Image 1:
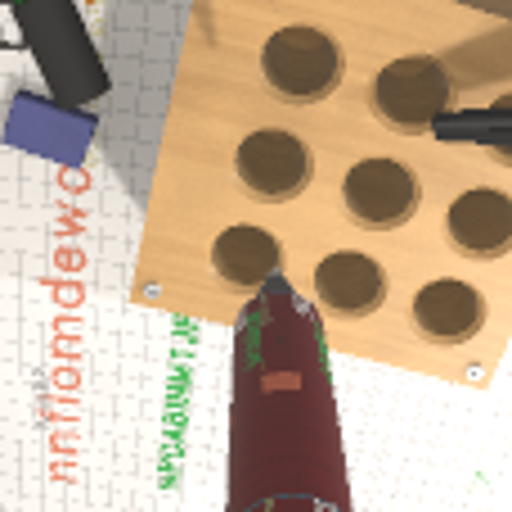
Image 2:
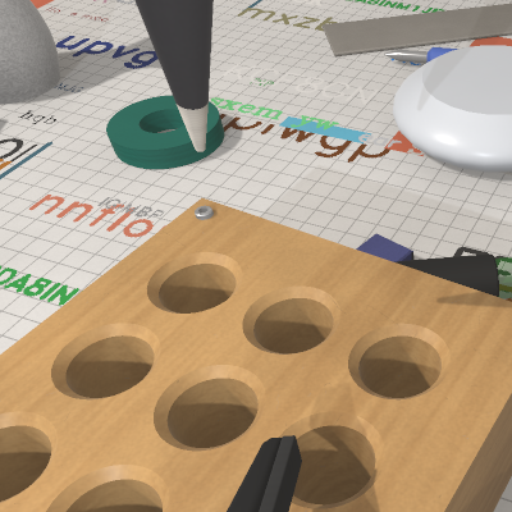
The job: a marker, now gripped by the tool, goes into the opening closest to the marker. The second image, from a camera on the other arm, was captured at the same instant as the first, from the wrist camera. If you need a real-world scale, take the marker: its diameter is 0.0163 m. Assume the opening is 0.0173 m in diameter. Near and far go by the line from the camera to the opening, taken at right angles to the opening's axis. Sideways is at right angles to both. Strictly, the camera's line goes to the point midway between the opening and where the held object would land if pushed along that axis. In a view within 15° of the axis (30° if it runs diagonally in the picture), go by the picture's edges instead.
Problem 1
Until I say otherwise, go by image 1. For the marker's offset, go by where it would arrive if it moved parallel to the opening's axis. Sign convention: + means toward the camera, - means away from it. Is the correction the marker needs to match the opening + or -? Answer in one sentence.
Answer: The correction is +.
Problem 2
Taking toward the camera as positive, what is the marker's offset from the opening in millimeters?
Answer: -5.9 mm
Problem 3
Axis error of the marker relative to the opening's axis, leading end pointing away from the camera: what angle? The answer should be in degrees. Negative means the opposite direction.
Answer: +12
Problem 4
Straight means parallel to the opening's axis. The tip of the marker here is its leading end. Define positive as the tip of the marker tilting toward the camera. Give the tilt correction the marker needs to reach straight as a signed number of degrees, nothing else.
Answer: 12
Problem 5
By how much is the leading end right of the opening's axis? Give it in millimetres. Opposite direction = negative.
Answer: +4.5
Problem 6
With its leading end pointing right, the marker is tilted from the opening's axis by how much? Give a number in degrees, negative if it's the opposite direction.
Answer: -3
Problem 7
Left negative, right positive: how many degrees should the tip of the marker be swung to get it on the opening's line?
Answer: 3°
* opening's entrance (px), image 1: (269, 164)
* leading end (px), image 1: (275, 271)
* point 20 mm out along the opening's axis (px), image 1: (264, 199)
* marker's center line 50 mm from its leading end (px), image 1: (280, 362)
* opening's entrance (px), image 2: (292, 318)
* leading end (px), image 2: (200, 148)
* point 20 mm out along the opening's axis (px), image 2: (272, 244)
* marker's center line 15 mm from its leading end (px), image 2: (185, 63)
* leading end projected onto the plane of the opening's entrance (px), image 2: (257, 325)
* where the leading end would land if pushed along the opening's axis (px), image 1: (285, 189)
